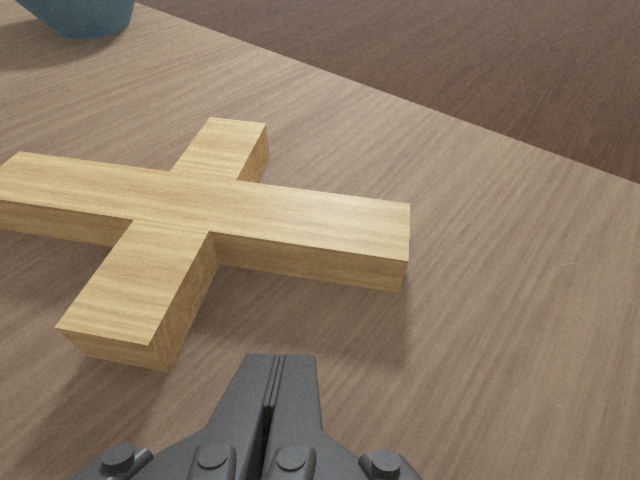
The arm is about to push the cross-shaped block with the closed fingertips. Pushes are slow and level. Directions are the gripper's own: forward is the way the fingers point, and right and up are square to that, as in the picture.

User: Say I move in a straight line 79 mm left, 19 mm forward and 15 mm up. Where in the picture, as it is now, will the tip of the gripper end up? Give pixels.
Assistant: [36, 304]

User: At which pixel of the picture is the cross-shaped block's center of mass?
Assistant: [194, 216]

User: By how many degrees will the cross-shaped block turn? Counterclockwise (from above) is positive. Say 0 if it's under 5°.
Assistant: -36
